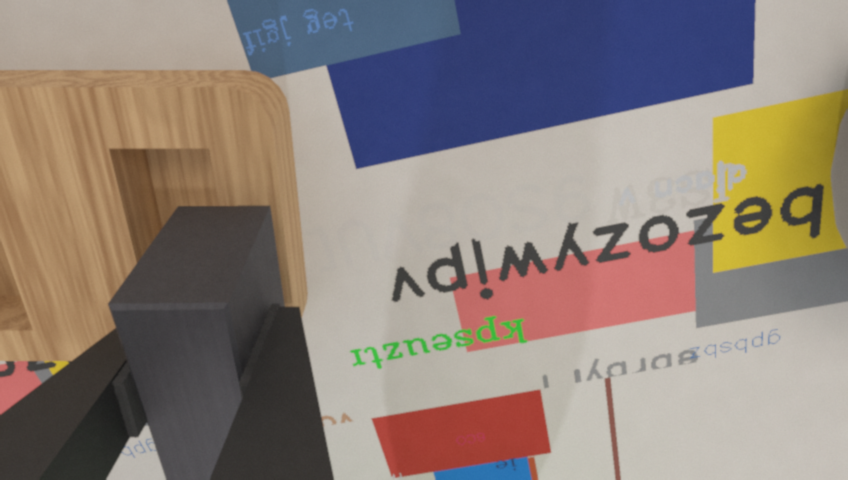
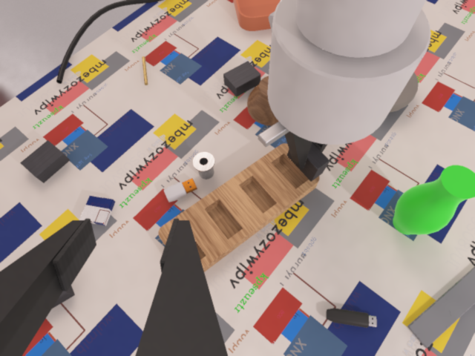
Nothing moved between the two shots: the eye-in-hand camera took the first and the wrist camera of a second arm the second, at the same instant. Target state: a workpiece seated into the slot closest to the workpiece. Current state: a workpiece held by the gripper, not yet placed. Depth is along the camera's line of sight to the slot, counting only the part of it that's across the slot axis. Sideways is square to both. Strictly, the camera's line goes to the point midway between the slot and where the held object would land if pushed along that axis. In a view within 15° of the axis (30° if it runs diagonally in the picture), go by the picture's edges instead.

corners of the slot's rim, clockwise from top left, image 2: (271, 162), (283, 153), (309, 179), (295, 189)
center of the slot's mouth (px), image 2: (289, 170)

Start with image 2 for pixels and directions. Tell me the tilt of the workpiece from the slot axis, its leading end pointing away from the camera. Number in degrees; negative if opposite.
1
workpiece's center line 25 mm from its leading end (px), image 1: (200, 394)
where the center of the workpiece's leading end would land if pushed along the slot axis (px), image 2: (303, 167)
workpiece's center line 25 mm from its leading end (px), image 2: (310, 152)

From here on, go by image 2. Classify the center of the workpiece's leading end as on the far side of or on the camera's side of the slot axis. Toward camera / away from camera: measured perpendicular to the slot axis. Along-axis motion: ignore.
far side
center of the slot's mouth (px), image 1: (178, 246)
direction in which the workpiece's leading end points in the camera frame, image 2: [-0.02, 0.39, 0.92]
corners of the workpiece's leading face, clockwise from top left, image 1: (183, 207), (267, 207), (290, 364), (219, 365)
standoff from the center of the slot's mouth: 6.7 mm
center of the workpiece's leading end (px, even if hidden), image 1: (241, 292)
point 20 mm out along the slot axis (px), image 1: (132, 305)
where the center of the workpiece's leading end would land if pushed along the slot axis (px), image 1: (251, 273)
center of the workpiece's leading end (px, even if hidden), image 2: (304, 164)
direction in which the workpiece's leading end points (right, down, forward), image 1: [-0.02, -0.51, 0.86]
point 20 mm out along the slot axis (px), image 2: (292, 160)
